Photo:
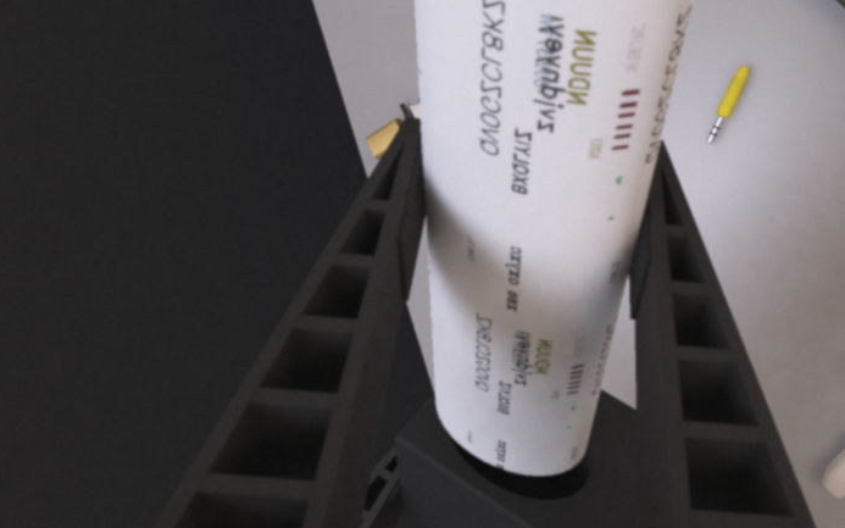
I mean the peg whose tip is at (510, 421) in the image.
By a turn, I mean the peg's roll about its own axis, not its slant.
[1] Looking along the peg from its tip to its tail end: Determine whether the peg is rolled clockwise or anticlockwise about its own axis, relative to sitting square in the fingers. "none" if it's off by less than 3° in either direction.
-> Anticlockwise
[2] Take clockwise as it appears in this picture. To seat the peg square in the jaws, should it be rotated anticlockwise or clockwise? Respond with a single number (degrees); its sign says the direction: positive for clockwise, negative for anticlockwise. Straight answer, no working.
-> -24.2
